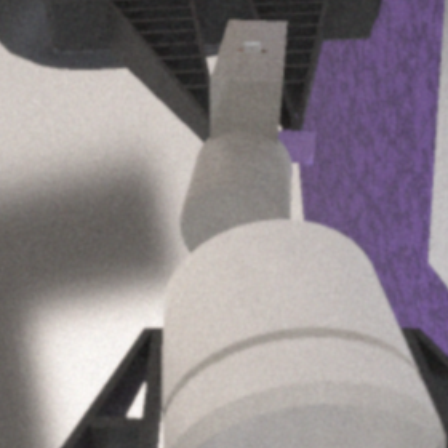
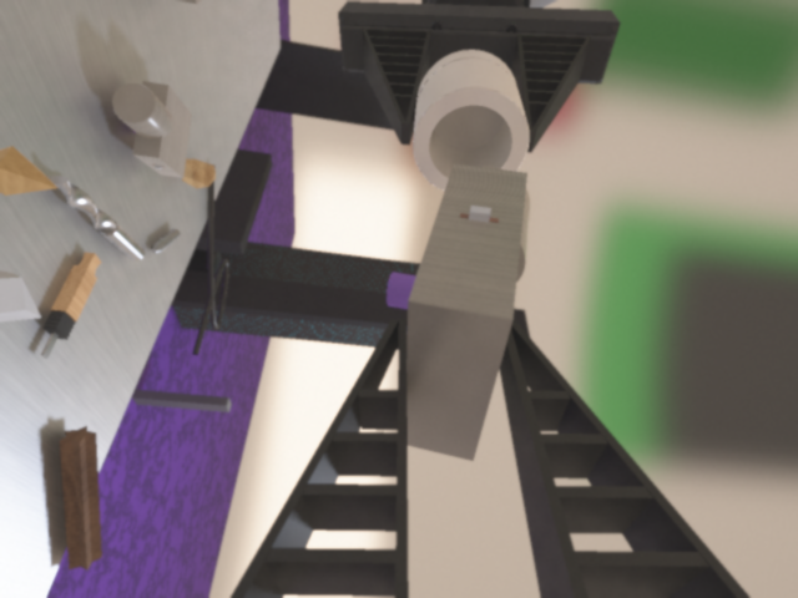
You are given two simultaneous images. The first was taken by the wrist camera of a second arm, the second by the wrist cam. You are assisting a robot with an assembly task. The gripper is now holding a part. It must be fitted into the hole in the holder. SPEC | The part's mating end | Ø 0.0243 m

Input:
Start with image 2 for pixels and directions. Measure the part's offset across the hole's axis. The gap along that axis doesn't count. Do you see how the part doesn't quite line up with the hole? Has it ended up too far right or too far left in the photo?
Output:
It's ended up too far right.
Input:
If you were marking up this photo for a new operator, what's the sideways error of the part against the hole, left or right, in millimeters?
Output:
Right, 3.1 mm
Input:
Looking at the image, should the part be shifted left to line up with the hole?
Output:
Yes
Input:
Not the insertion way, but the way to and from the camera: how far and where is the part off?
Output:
3.7 mm too far from the camera
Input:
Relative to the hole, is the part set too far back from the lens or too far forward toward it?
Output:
Too far back from the lens, 3.7 mm.
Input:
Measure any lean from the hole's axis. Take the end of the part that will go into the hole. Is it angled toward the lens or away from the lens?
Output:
Away from the lens
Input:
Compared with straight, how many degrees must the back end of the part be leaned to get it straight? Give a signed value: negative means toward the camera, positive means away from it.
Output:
+3°
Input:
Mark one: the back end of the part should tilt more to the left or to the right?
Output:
right
